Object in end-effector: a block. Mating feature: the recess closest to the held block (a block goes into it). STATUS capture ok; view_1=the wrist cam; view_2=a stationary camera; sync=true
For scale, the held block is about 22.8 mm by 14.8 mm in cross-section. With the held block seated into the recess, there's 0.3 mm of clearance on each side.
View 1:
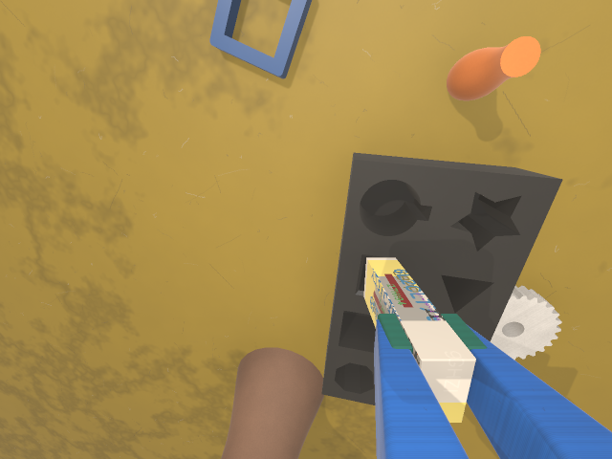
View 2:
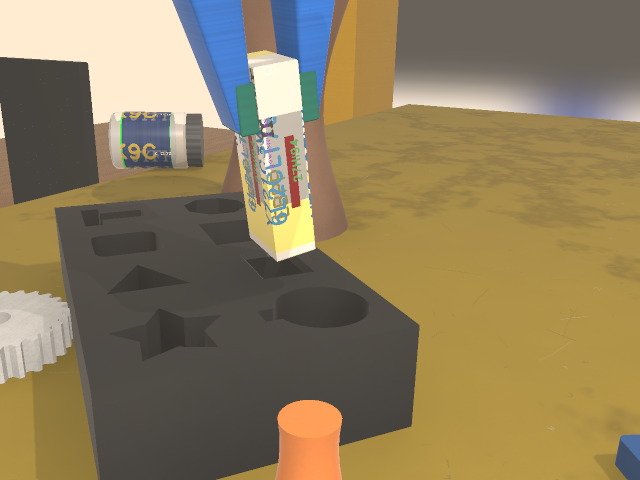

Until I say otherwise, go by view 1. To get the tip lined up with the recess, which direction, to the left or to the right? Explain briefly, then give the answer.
Tip at (378, 277), recess at (375, 277)
Gap along the axis ≈ 9.3 mm
Pushed straight in, it lands at (377, 267)
Its miss has a component of 3.3 px to the right
Scale that way ≈ 1.82 px/mm
Offset = 3.3 / 1.82 = 1.8 mm
Final answer: Left
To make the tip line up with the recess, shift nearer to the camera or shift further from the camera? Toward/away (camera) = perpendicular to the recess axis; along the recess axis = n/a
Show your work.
View 1: tip at (378, 277), recess at (375, 277)
View 2: tip at (281, 243), recess at (275, 262)
Let g be the gap along the axis, d the offset away from view 1's camera, and s the offset to the right in view 1
s ≈ 1.8 mm
In view 1 it looks -0.1 mm out along the axis: 0.55 g + 0.84 d - 0.01 s = -0.1
In view 2 it looks 6.6 mm out along the axis: 0.94 g + 0.28 d - 0.22 s = 6.6
Solving: g = 9.3 mm, d = -6.2 mm
Final answer: Further
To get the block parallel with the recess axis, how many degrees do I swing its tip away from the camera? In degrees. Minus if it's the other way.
-2
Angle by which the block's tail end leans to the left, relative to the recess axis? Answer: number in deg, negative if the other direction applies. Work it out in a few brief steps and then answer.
Tip at (378, 277)
50 mm back along its center line: (419, 351)
If it were straight, that would be at (393, 359)
The difference has a component of 26.9 px to the right
At about 3.12 px/mm, that's 26.9 / 3.12 = 8.6 mm
Its tail end leans asin(8.6 / 50) = 10° that way, so its tip points to the left
Final answer: -10
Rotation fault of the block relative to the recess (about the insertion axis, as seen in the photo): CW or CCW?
CCW
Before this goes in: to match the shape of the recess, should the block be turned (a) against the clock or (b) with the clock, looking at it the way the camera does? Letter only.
b
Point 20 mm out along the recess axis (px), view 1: (379, 300)
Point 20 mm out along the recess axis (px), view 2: (275, 210)
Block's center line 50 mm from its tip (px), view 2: (265, 105)
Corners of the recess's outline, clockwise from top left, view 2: (245, 254), (283, 249), (307, 270), (266, 276)
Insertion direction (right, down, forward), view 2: [-0.02, 0.95, 0.32]
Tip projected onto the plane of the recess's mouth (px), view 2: (281, 268)
